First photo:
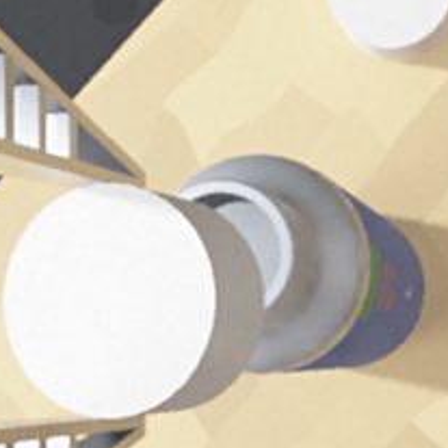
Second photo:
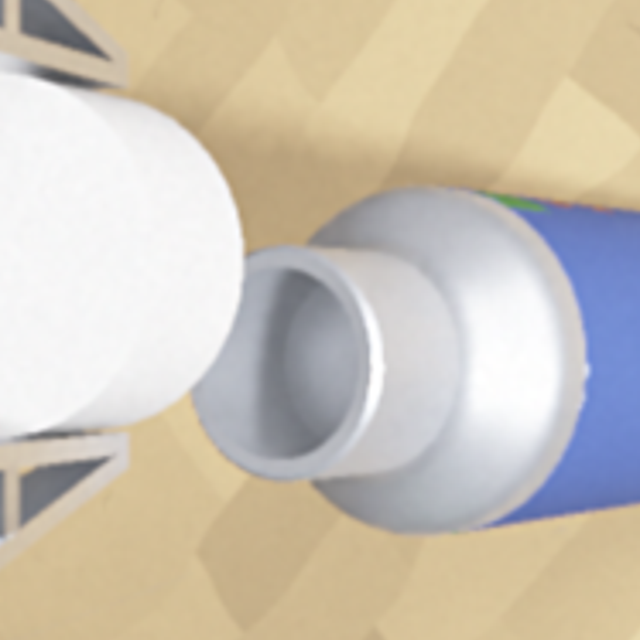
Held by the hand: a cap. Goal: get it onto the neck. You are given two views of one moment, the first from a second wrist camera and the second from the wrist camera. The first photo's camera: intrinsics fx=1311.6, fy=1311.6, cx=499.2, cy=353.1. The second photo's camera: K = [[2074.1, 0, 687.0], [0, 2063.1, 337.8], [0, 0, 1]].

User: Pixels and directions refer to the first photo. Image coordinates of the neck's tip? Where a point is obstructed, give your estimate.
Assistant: [220, 253]
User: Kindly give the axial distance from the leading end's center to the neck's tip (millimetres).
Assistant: 24.0 mm
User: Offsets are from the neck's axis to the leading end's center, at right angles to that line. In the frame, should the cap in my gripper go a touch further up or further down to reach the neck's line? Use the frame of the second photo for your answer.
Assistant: down
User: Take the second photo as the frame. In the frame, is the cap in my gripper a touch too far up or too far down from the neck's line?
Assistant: up
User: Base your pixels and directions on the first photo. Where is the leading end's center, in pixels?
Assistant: [167, 304]
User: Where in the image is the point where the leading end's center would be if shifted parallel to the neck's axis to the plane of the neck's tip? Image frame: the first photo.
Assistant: [220, 311]
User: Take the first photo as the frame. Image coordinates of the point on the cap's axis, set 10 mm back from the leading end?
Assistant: [123, 301]
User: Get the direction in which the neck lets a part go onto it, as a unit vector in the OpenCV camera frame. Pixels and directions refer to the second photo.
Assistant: [0.43, 0.00, 0.90]
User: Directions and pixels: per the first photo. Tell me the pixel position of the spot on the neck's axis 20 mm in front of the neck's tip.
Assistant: [176, 240]
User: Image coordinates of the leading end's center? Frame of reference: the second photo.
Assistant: [89, 262]
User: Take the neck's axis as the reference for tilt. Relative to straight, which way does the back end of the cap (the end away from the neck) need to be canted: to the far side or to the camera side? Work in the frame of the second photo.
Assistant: Far side
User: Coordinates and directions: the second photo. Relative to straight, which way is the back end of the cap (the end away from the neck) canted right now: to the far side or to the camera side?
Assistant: Camera side
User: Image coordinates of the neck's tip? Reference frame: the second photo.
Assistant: [278, 363]
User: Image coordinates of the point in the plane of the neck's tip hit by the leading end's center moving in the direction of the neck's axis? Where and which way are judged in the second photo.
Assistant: [278, 271]
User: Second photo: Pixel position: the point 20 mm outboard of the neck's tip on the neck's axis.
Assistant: [124, 366]
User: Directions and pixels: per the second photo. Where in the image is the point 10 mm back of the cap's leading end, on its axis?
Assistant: [16, 257]
